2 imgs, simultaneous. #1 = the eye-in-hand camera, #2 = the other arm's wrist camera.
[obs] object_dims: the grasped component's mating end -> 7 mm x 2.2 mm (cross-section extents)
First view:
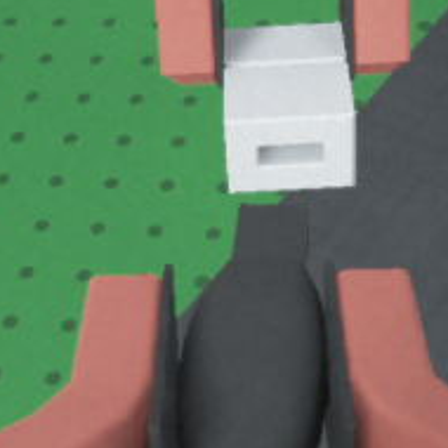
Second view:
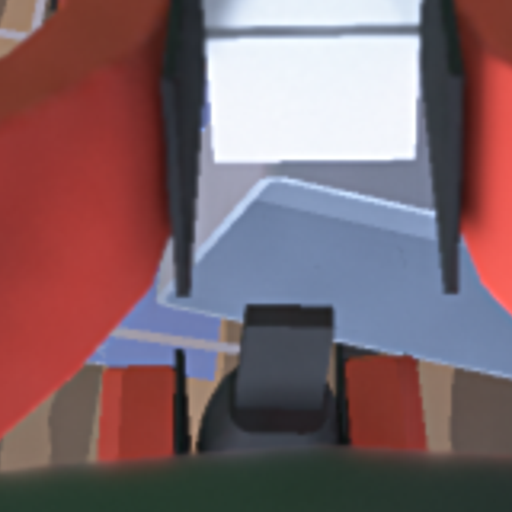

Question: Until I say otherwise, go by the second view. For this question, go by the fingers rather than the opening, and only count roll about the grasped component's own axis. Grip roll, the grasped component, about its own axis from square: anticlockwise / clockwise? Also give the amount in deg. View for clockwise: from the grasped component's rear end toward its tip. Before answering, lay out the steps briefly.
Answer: Across its tip, its midline runs from (245, 314) to (334, 316)
Square in the fingers, that would run from (245, 314) to (334, 316)
So it's rolled about 0°
So: 0 deg
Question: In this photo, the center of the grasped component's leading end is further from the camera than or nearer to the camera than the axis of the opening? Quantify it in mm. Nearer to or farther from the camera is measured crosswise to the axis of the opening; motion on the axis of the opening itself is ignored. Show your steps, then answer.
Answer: The second view: tip at (290, 315), opening at (313, 115)
The first view: tip at (275, 212), opening at (290, 155)
Let g be the gap along the axis, d the offset away from the second view's camera, and s the offset to the right in the second view
s ≈ -2.2 mm
In the second view it looks 15.4 mm out along the axis: 0.68 g - 0.73 d - 0.01 s = 15.4
In the first view it looks 5.5 mm out along the axis: 0.52 g + 0.85 d + 0.03 s = 5.5
Solving: g = 17.9 mm, d = -4.4 mm
So: Nearer, 4.4 mm
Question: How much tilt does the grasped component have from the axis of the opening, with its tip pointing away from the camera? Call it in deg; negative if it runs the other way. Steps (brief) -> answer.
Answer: Tip at (290, 315)
10 mm back along its center line: (279, 386)
If it were straight, that would be at (292, 391)
The difference has a component of 5.4 px further from the camera
At about 10.52 px/mm, that's 5.4 / 10.52 = 0.5 mm
Its rear end leans asin(0.5 / 10) = 3° that way, so its tip points nearer to the camera
So: -3
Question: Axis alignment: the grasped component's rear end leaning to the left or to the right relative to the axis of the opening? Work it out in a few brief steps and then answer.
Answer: Tip at (290, 315)
10 mm back along its center line: (279, 386)
If it were straight, that would be at (292, 391)
The difference has a component of 12.9 px to the left
At about 12.31 px/mm, that's 12.9 / 12.31 = 1.0 mm
Its rear end leans asin(1.0 / 10) = 6° that way, so its tip points to the right
So: Left
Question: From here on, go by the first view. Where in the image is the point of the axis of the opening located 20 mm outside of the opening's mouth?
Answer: (298, 260)
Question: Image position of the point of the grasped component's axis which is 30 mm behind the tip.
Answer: (247, 431)
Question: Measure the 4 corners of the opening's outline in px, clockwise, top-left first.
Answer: (257, 147), (323, 144), (324, 163), (258, 167)
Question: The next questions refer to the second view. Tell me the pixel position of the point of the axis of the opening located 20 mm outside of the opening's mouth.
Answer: (316, 285)
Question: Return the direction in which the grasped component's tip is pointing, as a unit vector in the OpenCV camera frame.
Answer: [0.08, -0.73, -0.67]
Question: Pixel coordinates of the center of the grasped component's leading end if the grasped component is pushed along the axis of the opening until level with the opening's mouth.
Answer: (285, 161)
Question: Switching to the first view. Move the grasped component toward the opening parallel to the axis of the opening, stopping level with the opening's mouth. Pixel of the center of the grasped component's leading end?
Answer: (270, 121)
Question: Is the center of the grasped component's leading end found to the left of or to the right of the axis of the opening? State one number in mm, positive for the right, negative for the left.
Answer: -2.0
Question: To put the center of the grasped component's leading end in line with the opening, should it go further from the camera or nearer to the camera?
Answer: Further
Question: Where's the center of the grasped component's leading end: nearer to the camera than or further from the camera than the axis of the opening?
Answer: Nearer
